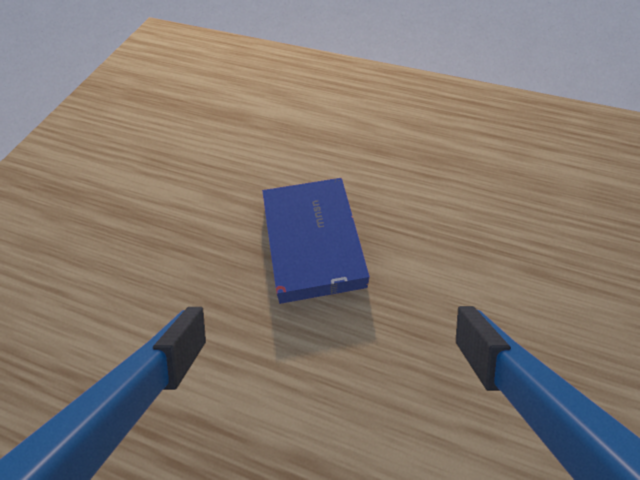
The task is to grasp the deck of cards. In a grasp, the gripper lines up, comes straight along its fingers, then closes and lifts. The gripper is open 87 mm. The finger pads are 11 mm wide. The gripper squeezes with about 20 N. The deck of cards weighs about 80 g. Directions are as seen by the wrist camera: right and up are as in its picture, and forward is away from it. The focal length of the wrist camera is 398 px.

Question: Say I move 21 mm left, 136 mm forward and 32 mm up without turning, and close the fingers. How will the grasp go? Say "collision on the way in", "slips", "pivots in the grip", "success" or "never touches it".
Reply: never touches it
